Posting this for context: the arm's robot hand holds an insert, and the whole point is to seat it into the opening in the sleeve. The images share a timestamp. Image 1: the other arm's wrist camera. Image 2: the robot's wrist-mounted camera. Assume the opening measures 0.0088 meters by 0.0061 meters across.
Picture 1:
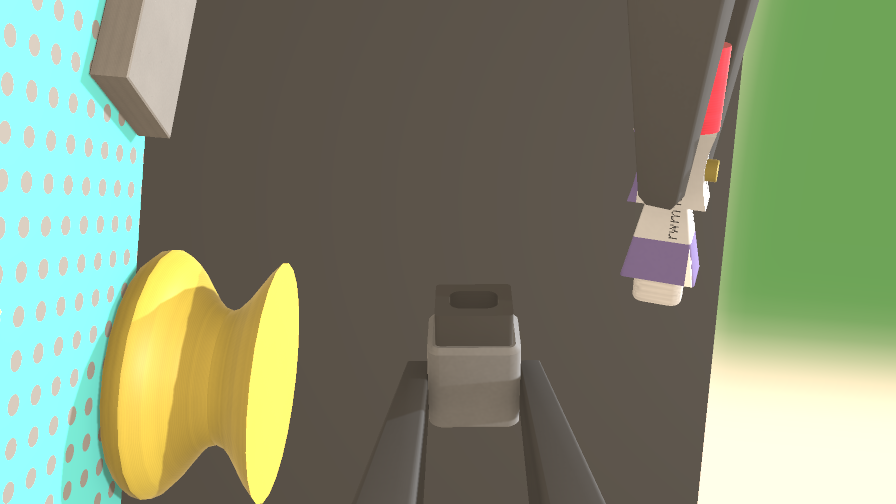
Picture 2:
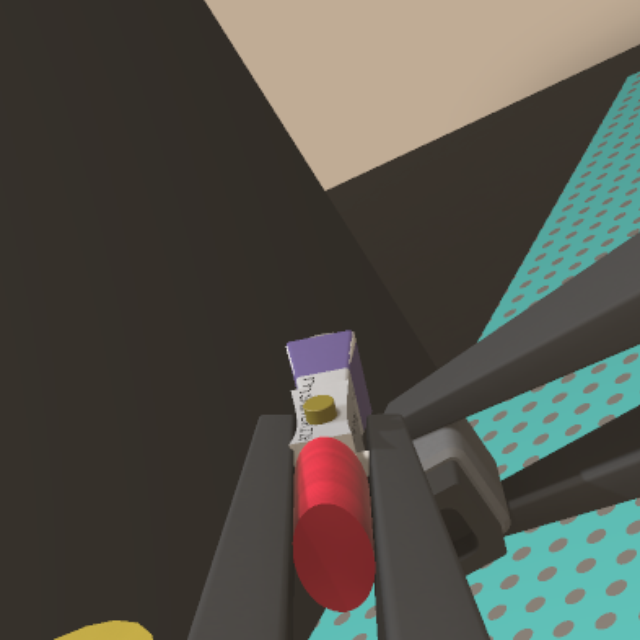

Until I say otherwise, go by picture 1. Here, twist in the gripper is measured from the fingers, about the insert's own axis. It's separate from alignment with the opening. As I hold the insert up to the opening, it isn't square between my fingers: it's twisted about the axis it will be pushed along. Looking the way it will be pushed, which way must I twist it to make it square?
Clockwise

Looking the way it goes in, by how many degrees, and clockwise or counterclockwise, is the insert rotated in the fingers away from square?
It's rotated 12° counterclockwise away from square.

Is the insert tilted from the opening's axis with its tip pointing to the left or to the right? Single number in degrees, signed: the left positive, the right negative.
0

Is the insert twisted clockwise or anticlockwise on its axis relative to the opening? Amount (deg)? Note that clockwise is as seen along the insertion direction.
Clockwise, 21°

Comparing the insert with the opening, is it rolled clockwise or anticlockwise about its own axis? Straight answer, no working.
Clockwise
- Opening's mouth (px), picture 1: [473, 299]
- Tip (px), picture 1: [656, 295]
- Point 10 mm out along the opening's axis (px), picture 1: [473, 249]
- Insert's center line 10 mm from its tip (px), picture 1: [662, 245]
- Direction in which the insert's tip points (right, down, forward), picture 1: [0.01, 0.89, 0.46]
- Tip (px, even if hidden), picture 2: [328, 361]
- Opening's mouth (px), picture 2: [450, 536]
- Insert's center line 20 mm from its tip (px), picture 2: [330, 436]
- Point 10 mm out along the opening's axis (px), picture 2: [457, 578]
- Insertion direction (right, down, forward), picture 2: [0.01, -0.36, 0.93]
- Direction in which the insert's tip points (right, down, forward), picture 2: [0.01, -0.36, 0.93]
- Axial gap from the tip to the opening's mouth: 0.9 mm
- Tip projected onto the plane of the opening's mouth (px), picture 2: [328, 358]
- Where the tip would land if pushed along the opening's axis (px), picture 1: [656, 300]
